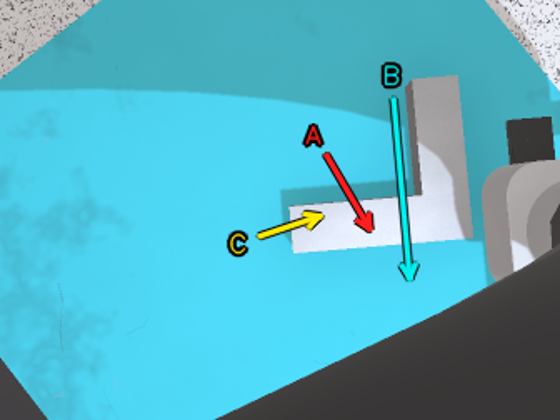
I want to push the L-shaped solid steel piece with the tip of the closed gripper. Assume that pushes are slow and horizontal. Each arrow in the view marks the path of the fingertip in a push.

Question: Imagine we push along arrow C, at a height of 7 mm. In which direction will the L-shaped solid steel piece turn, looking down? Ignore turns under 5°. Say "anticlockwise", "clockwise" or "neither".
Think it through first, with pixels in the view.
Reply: The push goes from (259, 236) to (319, 216).
In the view, it goes mostly right.
The center of mass is at (401, 187).
The push's line passes through the center of mass.
Pushing right, through the center of mass, slides it with almost no turn.
Answer: neither
